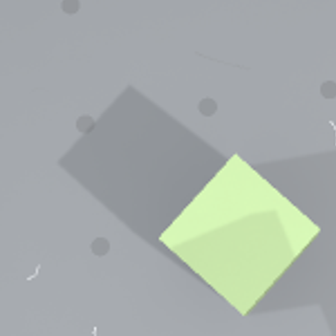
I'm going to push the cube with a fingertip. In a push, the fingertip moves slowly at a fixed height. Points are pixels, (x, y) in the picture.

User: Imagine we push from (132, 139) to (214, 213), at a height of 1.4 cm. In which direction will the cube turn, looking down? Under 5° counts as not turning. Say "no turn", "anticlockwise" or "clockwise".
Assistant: no turn
